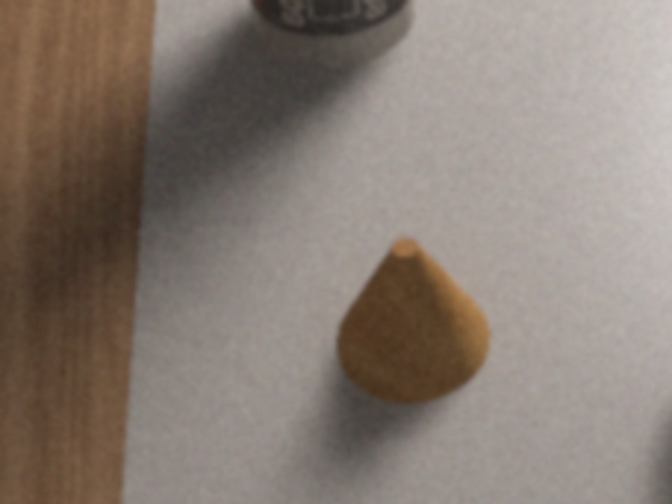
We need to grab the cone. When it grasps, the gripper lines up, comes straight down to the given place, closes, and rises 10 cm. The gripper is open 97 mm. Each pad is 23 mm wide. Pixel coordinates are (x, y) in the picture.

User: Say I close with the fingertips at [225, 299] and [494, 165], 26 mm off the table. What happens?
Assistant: The fingers miss it, and close on air.
